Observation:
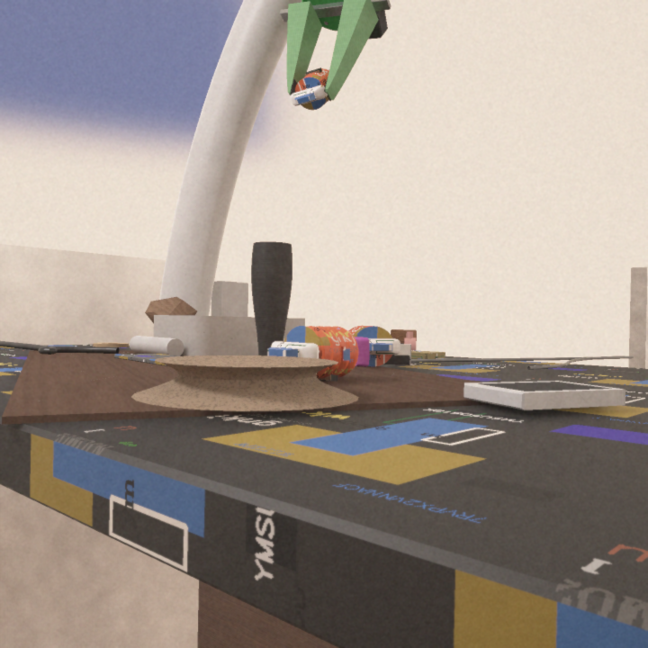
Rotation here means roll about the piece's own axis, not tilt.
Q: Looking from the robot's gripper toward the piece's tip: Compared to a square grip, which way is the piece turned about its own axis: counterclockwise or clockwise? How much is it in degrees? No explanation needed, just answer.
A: clockwise, 11 degrees
